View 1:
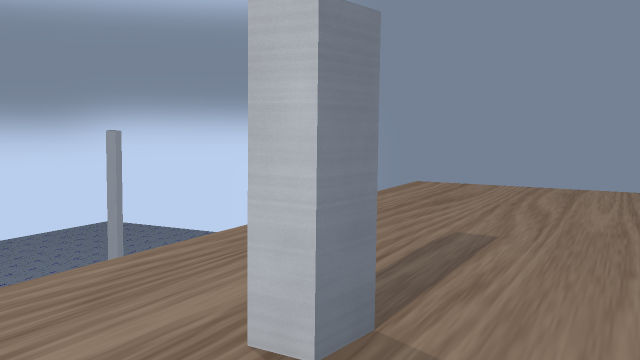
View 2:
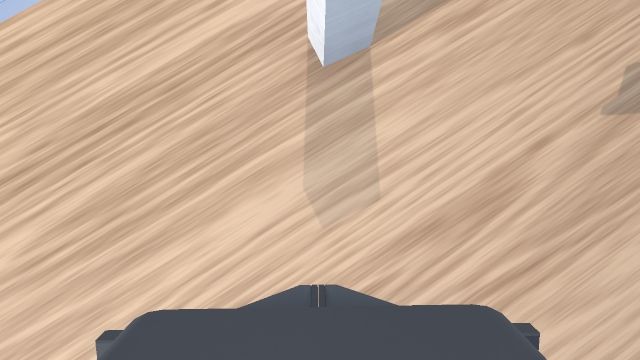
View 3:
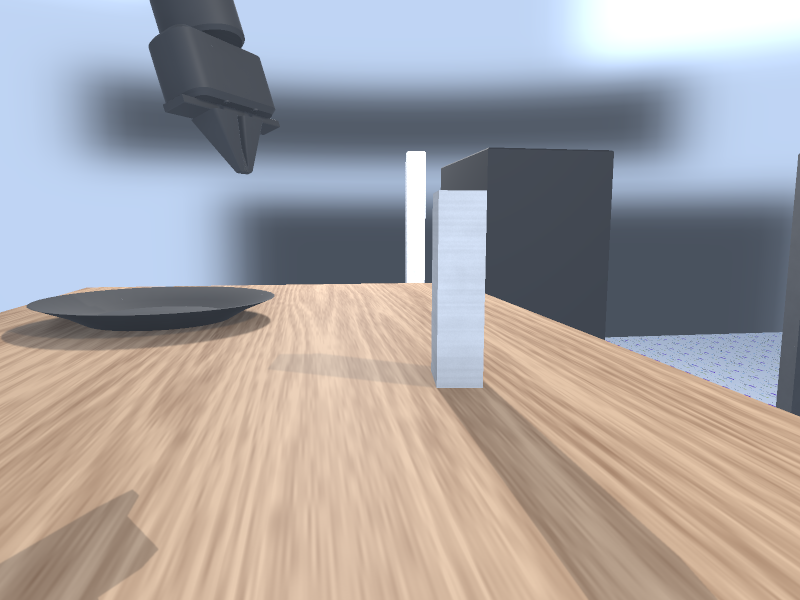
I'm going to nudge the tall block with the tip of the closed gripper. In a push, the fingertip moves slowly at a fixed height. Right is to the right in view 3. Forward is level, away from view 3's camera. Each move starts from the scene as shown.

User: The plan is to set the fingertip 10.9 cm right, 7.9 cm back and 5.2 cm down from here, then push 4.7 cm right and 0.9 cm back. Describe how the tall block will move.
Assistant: It starts to tip over.

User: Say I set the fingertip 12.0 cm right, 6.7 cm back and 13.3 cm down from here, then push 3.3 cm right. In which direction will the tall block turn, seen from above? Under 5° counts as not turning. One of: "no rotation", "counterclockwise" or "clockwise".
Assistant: clockwise

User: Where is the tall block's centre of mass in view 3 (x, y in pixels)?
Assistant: (457, 287)

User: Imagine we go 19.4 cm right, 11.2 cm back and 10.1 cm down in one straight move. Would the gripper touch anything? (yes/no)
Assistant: yes

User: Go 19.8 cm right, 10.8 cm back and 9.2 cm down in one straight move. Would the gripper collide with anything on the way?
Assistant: Yes.

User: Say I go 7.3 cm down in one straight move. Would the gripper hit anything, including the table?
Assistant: No
